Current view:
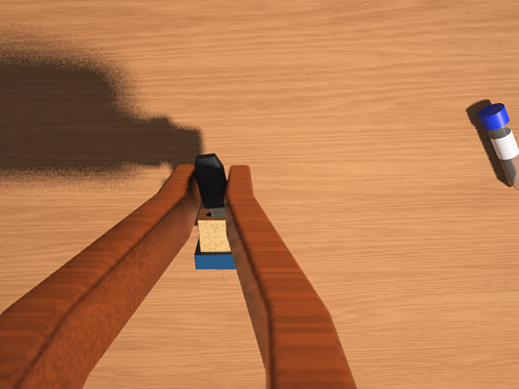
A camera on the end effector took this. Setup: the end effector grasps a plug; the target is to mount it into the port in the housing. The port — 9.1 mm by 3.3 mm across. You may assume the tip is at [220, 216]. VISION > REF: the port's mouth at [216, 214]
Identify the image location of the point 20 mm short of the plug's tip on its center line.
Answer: [211, 181]
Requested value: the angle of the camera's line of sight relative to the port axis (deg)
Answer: 60.2
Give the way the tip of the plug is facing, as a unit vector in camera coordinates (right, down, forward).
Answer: [0.12, 0.79, 0.60]
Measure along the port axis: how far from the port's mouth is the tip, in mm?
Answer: 2.7 mm
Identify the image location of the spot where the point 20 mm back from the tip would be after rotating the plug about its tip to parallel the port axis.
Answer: [218, 177]
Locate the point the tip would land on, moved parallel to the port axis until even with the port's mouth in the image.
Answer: [221, 221]
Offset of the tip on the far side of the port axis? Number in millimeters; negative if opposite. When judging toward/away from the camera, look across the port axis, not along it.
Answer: -6.9
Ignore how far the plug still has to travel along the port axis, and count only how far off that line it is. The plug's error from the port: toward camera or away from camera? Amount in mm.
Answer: Toward camera, 6.9 mm.
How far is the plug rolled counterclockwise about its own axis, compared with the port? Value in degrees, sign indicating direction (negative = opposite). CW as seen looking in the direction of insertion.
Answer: -0.6
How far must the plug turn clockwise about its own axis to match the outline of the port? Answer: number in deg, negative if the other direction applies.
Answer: -0.6
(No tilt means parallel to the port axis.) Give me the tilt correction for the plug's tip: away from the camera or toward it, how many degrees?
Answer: Toward the camera, 9.3°
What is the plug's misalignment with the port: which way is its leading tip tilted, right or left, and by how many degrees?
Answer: Right, 8.5 degrees
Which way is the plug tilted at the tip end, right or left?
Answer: Right
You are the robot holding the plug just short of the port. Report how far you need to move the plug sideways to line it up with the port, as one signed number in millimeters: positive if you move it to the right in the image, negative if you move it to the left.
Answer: -2.0 mm
